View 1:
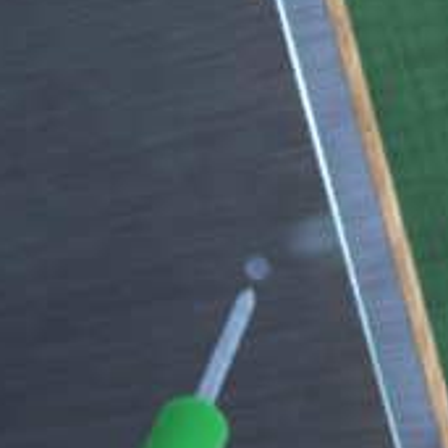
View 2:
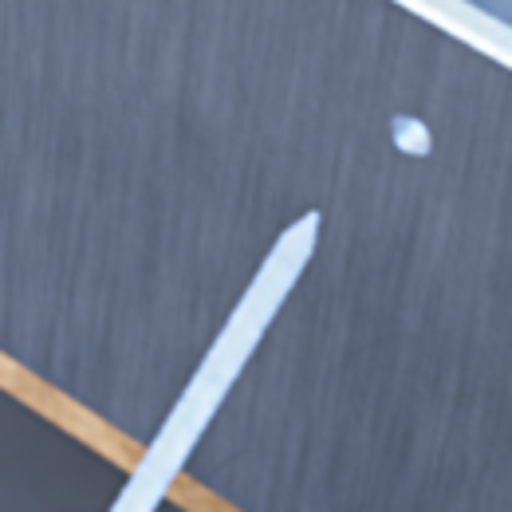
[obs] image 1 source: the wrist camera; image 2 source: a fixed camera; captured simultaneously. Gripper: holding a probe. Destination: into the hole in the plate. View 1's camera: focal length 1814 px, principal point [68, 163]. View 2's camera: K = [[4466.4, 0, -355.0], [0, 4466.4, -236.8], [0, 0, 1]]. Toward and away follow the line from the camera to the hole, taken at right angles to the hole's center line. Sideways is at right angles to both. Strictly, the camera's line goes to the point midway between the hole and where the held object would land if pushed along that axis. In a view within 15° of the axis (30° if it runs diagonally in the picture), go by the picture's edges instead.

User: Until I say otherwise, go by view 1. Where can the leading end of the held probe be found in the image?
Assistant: [250, 289]
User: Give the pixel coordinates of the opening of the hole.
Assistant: [257, 268]
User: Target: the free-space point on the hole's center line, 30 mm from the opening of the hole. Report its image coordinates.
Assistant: [193, 335]
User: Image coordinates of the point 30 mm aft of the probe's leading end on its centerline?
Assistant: [198, 412]
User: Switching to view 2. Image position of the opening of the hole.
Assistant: [410, 135]
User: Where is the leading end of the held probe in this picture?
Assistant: [315, 213]
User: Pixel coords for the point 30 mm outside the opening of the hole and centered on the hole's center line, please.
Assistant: [147, 398]
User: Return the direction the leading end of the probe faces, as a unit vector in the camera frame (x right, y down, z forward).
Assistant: [0.50, -0.59, 0.63]
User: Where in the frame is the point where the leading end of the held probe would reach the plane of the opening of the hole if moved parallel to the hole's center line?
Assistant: [414, 114]
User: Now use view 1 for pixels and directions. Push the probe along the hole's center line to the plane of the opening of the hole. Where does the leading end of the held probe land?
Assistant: [273, 265]
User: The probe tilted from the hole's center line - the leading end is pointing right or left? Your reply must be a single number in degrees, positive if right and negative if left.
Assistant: -4
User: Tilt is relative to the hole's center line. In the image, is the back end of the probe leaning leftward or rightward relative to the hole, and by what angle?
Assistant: Rightward, 4°
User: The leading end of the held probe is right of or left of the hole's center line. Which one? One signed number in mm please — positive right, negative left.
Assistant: 2.1
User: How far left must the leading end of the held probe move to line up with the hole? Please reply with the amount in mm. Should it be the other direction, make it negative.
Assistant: 2.1
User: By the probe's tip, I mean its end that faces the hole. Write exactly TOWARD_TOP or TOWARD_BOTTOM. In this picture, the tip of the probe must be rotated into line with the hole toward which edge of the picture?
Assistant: TOWARD_BOTTOM
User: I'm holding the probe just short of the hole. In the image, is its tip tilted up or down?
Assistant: Up
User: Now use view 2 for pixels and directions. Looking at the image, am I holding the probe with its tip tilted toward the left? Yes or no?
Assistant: Yes
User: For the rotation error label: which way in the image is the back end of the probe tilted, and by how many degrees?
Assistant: Right, 10°
